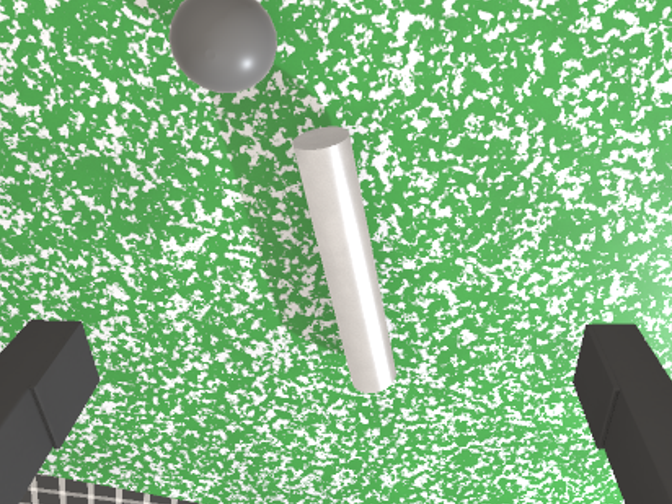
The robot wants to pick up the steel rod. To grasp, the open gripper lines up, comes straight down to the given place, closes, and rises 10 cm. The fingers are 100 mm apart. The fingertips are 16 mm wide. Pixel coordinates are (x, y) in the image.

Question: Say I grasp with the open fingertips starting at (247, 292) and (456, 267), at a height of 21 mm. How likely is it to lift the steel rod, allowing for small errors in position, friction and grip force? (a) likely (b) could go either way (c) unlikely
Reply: c
